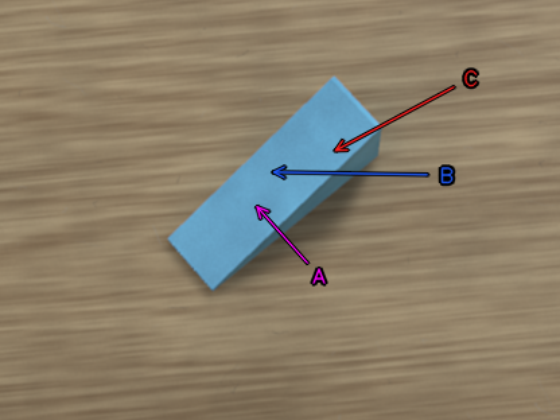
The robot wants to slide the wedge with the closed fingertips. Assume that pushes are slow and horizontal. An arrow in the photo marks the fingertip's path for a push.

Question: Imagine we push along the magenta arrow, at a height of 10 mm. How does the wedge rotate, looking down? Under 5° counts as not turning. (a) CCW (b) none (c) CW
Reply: c
